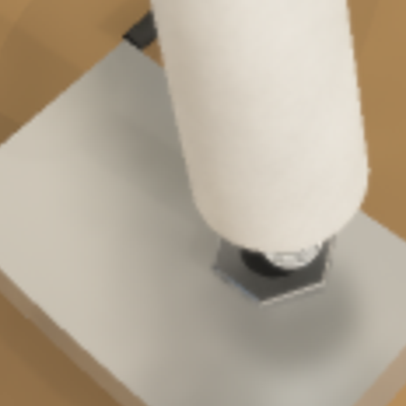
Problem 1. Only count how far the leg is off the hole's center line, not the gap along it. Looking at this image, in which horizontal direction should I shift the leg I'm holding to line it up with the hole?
To the left.
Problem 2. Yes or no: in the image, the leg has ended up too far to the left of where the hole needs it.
No
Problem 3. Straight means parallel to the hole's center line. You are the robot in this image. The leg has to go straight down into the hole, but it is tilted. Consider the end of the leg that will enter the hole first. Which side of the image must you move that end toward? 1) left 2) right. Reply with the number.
1
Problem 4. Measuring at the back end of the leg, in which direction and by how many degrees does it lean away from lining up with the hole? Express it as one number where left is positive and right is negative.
+3°
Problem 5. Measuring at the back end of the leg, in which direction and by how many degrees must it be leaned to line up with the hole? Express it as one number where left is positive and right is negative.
-3°
